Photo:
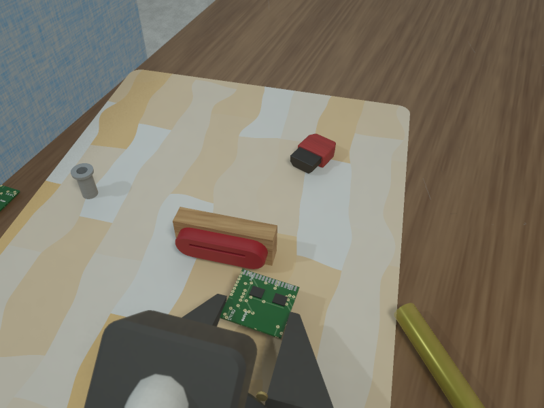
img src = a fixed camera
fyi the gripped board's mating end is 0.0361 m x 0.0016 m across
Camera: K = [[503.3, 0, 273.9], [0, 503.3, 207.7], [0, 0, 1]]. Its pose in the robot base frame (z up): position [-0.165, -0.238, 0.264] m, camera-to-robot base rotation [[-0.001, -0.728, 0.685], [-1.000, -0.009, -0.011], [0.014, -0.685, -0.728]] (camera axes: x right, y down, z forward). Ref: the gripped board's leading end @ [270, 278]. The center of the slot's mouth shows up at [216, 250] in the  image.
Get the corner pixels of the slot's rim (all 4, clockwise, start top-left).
[189, 244], [244, 255], [244, 257], [189, 246]
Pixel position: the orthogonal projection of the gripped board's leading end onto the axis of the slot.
[210, 266]
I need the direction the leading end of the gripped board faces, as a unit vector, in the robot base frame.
[0.95, -0.32, -0.04]
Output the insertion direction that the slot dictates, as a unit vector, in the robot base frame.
[0.97, -0.24, 0.00]
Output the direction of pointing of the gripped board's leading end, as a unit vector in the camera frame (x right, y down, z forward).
[0.32, -0.66, 0.68]
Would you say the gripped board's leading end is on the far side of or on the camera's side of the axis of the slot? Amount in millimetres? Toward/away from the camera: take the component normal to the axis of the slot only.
9.4 mm to the camera's side
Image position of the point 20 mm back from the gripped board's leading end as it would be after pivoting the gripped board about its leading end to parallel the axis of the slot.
[262, 306]
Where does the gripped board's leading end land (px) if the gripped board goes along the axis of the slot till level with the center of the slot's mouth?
[275, 262]
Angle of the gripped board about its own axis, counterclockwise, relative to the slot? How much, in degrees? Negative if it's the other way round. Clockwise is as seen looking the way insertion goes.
-3
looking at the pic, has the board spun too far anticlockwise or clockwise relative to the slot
clockwise
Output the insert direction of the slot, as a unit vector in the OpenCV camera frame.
[0.24, -0.71, 0.67]
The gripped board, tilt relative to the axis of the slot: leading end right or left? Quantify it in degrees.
5 degrees right
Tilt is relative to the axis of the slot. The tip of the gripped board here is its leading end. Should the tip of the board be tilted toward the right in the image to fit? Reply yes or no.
no
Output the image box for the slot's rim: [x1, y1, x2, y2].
[189, 244, 244, 257]
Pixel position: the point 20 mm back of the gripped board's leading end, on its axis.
[259, 304]
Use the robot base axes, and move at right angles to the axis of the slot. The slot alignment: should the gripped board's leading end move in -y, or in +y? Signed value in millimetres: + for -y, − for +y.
-36.8
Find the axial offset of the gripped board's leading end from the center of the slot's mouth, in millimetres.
12.6
